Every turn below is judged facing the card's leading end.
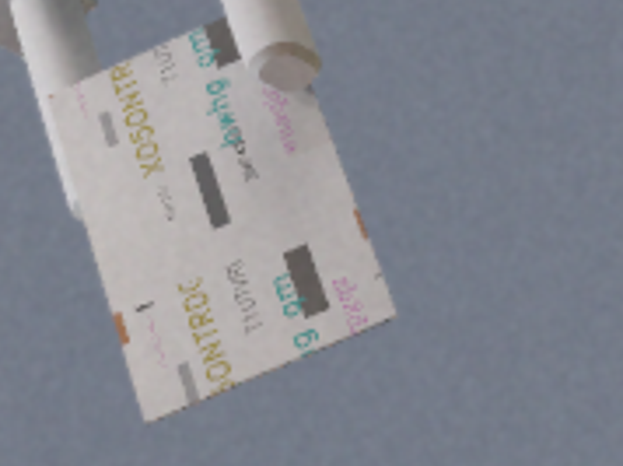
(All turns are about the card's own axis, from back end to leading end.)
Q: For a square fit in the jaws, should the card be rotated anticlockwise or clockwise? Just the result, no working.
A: anticlockwise
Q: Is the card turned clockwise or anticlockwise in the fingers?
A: clockwise
